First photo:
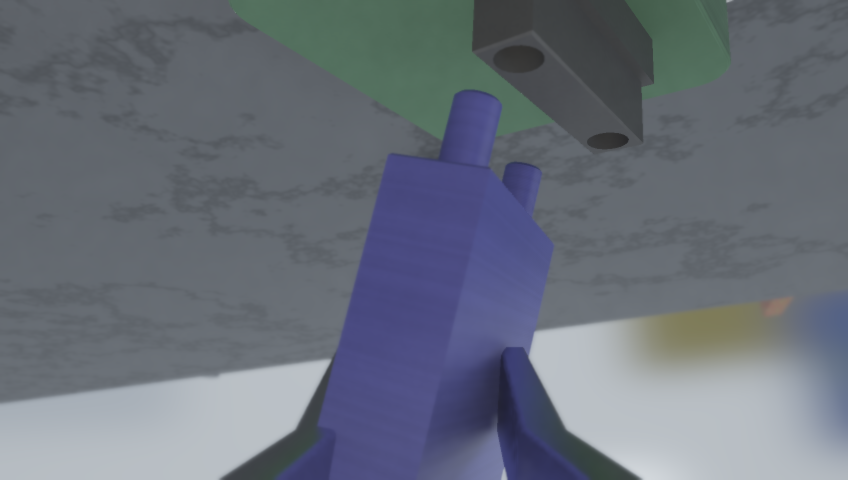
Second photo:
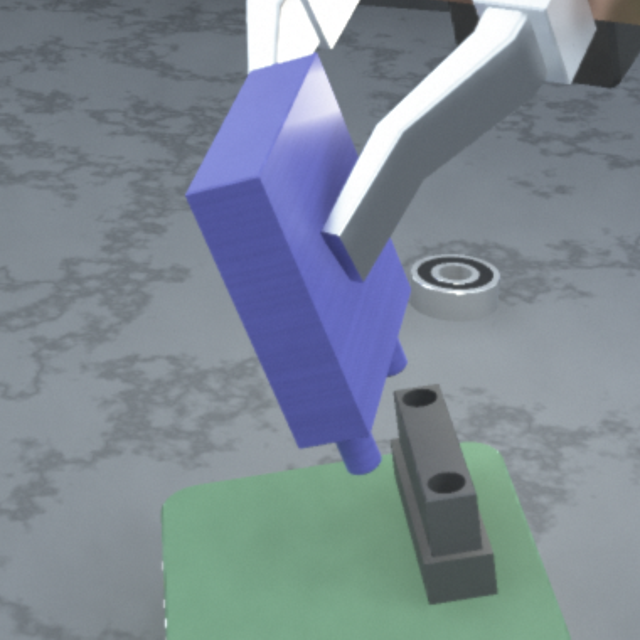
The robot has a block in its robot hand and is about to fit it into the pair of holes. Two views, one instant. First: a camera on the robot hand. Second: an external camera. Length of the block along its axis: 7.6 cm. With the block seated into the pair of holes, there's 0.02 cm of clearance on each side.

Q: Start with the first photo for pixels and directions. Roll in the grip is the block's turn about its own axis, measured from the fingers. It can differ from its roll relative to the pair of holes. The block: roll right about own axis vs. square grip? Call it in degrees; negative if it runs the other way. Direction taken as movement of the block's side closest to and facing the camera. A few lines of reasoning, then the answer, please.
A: Across its tip, its midline runs from (485, 135) to (524, 140)
Square in the fingers, that would run from (484, 132) to (524, 142)
So it's rolled about 20° left
Answer: -20
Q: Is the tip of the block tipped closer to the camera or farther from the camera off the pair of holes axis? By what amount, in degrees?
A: Closer, 6 degrees
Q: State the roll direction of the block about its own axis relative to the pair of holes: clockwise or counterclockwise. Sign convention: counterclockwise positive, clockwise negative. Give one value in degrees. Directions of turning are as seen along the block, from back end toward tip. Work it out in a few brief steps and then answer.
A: Across its tip, its midline runs from (485, 135) to (524, 140)
Matched to the pair of holes, that would run from (488, 137) to (522, 137)
So it's rolled about 18° clockwise
Answer: -18
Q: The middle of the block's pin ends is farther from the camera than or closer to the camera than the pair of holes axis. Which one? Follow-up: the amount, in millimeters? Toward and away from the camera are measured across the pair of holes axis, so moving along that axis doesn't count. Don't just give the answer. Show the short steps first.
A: The first photo: tip at (504, 137), pair of holes at (568, 105)
The second photo: tip at (379, 415), pair of holes at (432, 438)
Let g be the gap along the axis, d the offset away from the first photo's camera, and s the offset to the right in the first photo
s ≈ -11.4 mm
In the first photo it looks 5.3 mm out along the axis: 0.89 g + 0.46 d + 0.02 s = 5.3
In the second photo it looks 6.3 mm out along the axis: 0.85 g - 0.49 d - 0.2 s = 6.3
Solving: g = 5.5 mm, d = 1.4 mm
Answer: Farther, 1.4 mm
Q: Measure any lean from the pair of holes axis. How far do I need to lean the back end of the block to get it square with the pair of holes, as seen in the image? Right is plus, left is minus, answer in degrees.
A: 12°
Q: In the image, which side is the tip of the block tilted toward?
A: Right
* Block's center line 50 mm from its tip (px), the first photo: (440, 405)
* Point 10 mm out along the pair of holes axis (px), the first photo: (568, 156)
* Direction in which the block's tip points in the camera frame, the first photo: [0.24, -0.96, 0.11]
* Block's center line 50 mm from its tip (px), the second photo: (299, 226)
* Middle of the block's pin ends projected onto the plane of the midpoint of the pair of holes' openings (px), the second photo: (381, 436)
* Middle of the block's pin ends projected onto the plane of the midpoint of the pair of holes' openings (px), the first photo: (505, 110)
